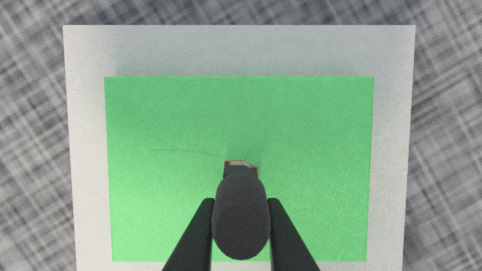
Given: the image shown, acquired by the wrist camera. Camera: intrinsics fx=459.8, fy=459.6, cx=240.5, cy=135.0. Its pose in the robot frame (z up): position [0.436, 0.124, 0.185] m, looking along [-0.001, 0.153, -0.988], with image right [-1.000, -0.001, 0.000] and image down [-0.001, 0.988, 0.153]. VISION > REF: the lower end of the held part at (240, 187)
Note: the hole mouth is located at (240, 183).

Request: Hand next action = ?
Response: It's lined up and straight, so guide it straight in.
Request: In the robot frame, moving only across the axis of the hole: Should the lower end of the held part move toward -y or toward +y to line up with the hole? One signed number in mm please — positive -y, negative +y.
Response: -0.2
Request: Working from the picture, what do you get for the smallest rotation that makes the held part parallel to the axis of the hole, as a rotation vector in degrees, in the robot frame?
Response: [0, 0, 0]
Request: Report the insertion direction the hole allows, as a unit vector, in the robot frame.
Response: [0.00, 0.00, -1.00]
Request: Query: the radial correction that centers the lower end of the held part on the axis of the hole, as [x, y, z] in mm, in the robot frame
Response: [0.0, 0.2, 0.0]
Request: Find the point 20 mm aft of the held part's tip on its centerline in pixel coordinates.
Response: (240, 204)
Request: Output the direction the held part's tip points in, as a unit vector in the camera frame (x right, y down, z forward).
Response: [0.00, -0.15, 0.99]
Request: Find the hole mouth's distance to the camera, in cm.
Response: 16.8 cm
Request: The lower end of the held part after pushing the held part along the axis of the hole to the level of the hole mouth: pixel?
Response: (240, 183)
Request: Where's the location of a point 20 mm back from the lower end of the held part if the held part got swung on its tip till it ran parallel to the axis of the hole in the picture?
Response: (240, 204)
